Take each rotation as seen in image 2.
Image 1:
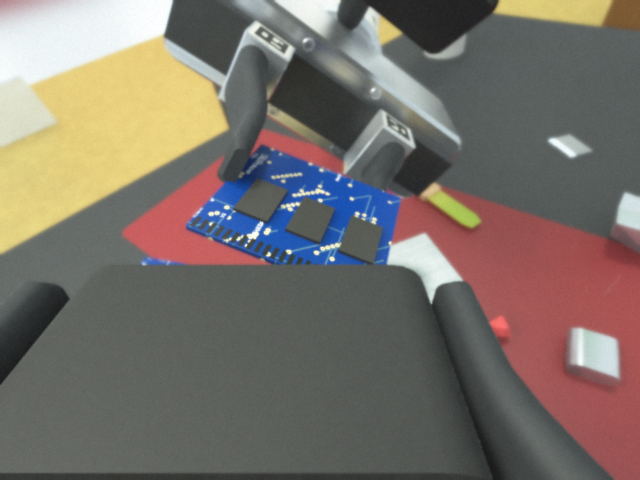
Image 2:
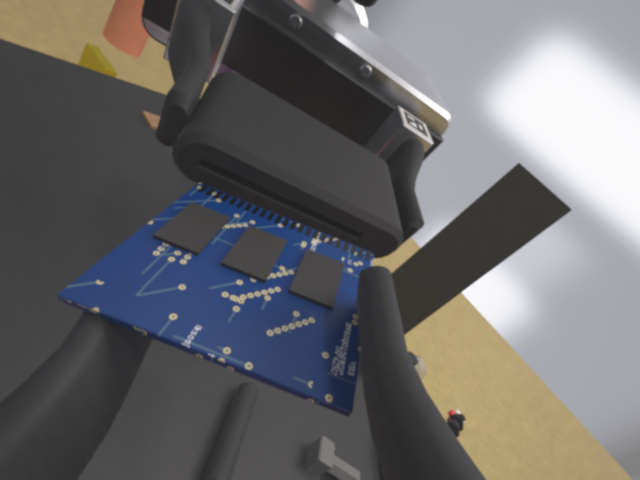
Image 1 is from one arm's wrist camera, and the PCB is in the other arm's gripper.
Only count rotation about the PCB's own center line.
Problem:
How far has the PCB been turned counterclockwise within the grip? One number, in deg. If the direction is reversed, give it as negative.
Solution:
-19
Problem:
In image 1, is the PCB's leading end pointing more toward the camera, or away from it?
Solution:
Toward
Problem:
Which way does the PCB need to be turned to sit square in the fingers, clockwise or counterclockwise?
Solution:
Counterclockwise
